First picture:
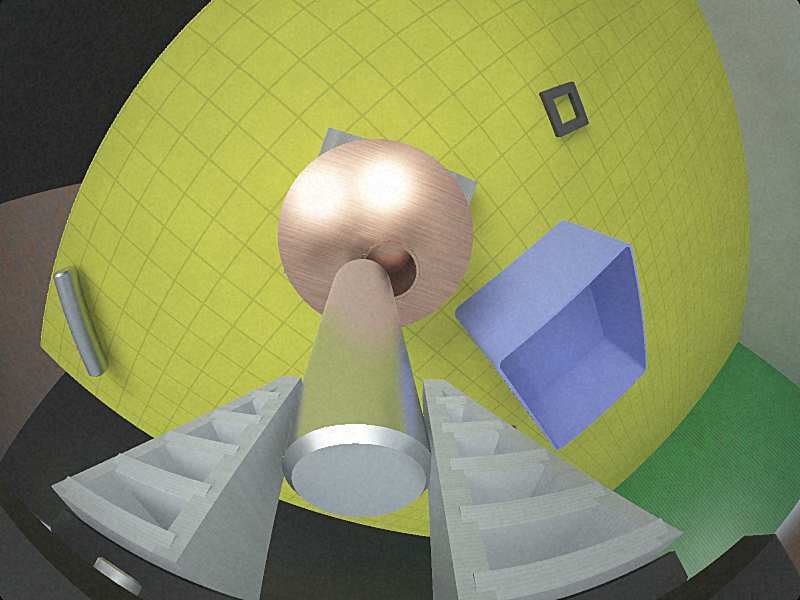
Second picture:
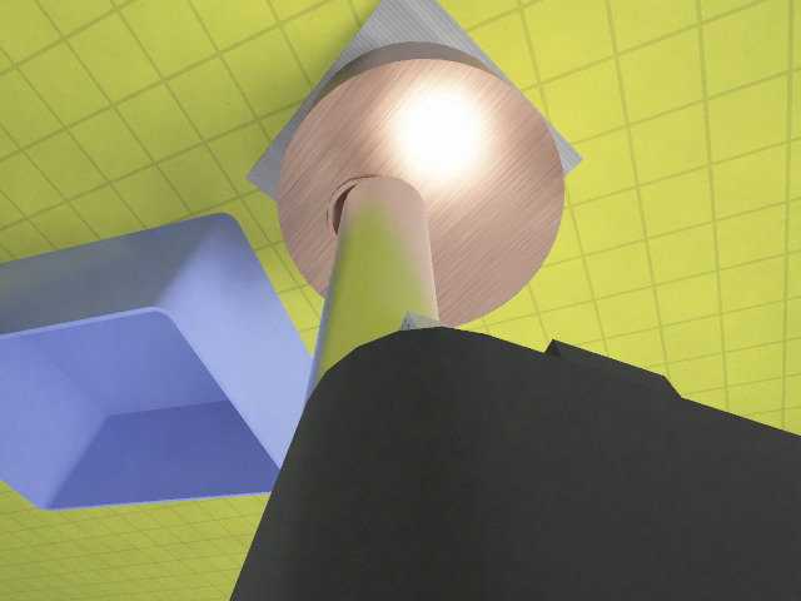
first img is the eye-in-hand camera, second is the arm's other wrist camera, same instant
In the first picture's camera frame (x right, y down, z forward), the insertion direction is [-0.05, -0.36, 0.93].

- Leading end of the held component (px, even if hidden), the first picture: (362, 285)
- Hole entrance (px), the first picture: (389, 271)
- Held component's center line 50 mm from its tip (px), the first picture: (360, 335)
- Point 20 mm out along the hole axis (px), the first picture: (390, 283)
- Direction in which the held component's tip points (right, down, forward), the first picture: [-0.10, -0.36, 0.93]
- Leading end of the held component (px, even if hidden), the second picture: (384, 213)
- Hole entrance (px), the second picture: (371, 219)
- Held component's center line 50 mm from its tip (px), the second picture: (381, 300)
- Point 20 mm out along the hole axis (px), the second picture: (370, 242)
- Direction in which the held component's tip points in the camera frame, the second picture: [-0.01, -0.56, 0.83]
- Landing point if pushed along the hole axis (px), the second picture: (384, 188)
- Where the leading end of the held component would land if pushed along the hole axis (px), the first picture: (365, 271)
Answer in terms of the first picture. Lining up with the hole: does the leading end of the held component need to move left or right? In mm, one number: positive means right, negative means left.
13.2
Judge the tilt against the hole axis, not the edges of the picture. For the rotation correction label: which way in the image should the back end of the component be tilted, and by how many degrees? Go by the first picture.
Left, 3°
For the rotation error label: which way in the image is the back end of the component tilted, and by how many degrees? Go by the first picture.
Right, 3°
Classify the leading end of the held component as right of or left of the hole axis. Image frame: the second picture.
Right
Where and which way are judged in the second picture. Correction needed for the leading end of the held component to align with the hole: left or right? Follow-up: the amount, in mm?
Left, 4.5 mm
